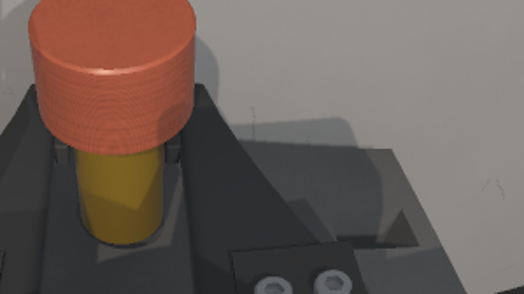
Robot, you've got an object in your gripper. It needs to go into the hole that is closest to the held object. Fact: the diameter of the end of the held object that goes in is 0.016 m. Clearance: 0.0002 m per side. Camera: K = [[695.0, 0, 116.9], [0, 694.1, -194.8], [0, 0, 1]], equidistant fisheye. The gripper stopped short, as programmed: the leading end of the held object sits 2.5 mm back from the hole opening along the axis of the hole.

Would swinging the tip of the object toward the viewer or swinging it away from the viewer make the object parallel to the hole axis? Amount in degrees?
toward, 9.4°
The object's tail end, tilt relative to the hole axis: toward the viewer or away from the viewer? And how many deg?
toward, 9.4°
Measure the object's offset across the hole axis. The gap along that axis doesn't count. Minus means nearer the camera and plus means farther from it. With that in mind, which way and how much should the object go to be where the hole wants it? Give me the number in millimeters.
+2.8 mm
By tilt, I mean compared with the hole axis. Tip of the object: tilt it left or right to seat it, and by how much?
Left by 11.0°
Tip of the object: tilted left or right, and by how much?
Right by 11.0°
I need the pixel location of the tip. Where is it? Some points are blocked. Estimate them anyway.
(122, 218)
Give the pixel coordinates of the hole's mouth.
(120, 216)
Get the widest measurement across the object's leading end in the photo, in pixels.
60 px
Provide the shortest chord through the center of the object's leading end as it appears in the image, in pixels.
45 px
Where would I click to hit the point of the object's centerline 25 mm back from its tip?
(118, 136)
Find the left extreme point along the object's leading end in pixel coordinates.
(93, 214)
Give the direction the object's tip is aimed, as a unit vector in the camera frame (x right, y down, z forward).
[0.04, 0.94, 0.33]
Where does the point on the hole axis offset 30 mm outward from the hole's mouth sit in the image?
(151, 106)
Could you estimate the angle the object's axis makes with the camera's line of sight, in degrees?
36.9°
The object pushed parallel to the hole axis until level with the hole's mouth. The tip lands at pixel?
(120, 226)
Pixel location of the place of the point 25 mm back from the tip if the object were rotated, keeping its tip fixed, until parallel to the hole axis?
(148, 126)
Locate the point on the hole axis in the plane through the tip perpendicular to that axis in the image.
(122, 208)
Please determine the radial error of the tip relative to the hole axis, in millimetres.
2.9 mm
